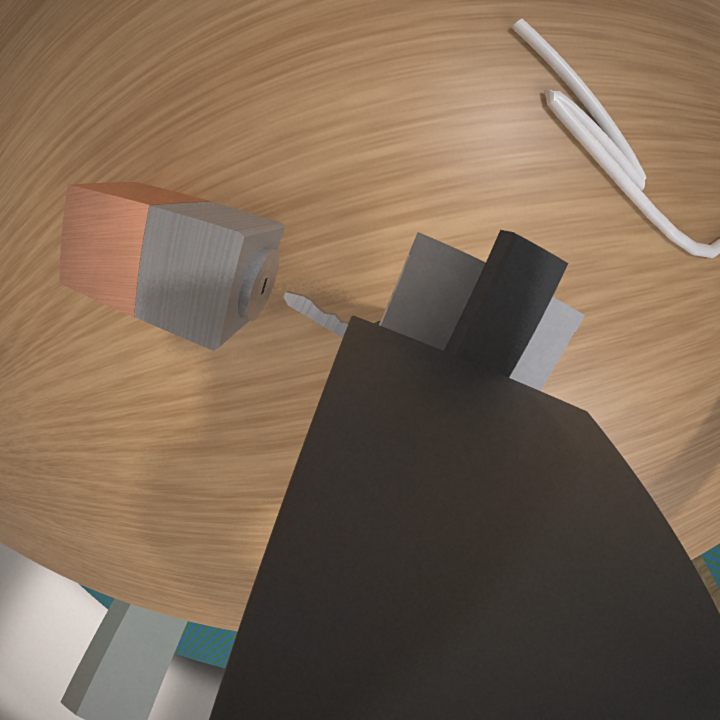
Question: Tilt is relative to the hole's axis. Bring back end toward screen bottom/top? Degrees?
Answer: Toward screen top, 10°
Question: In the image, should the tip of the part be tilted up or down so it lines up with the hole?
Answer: down
